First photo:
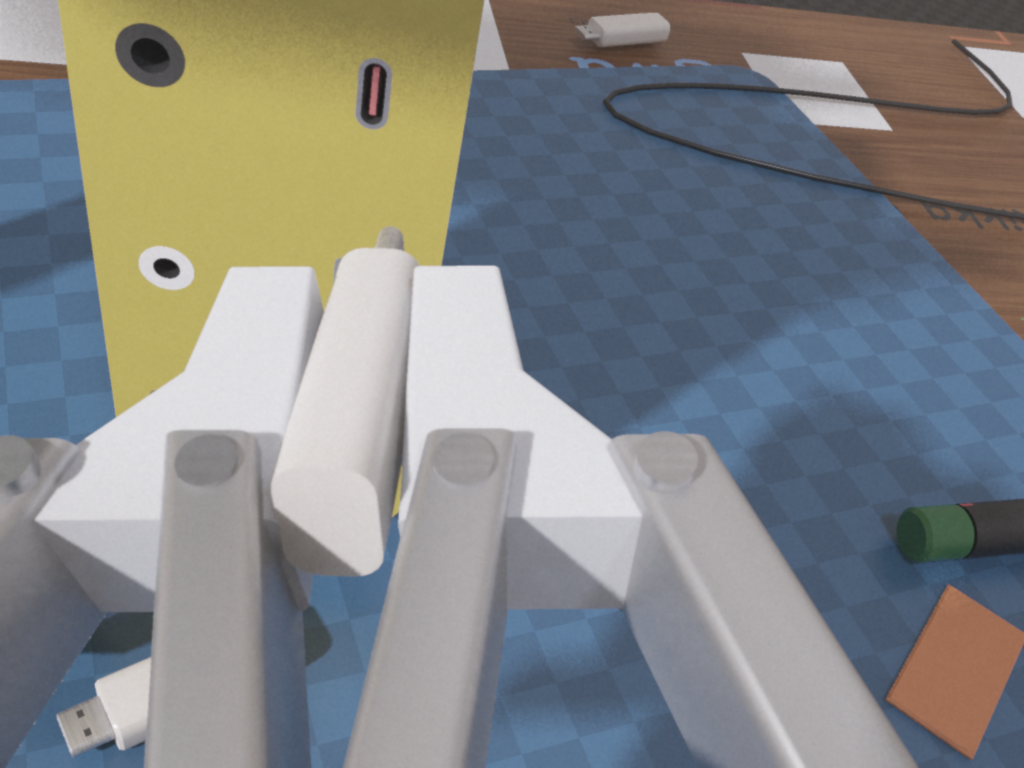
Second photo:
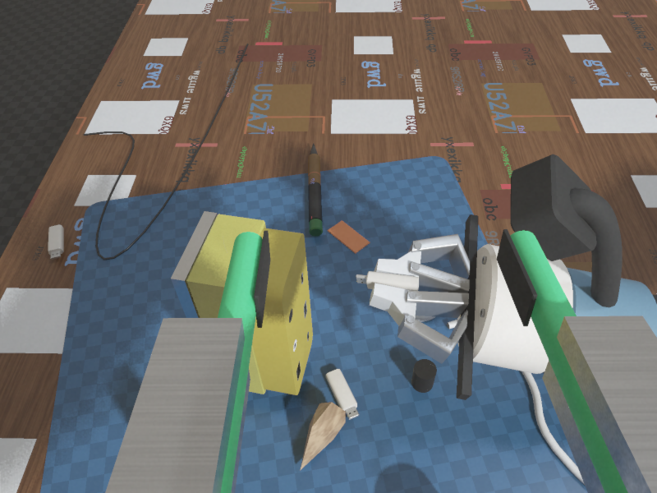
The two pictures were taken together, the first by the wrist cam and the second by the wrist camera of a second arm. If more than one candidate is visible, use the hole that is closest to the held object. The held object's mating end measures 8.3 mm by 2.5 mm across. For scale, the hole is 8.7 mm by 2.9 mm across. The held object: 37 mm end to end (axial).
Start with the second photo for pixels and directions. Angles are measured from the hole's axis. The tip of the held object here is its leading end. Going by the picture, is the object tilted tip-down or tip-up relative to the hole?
tip-down
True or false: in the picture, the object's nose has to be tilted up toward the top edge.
True
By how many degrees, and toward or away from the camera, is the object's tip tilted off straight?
5.6 degrees, away from the camera.
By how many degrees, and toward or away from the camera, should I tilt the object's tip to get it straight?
5.6 degrees, toward the camera.
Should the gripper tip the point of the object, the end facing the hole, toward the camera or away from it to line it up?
Toward the camera
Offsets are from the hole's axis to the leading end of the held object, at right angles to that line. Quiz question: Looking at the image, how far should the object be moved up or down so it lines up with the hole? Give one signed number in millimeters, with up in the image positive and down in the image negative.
-5.2 mm
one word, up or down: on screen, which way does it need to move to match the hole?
down
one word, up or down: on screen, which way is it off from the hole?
up
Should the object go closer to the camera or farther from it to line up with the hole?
Closer
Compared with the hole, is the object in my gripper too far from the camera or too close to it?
It's too far from the camera.
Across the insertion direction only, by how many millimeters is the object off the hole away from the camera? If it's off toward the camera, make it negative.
+3.2 mm
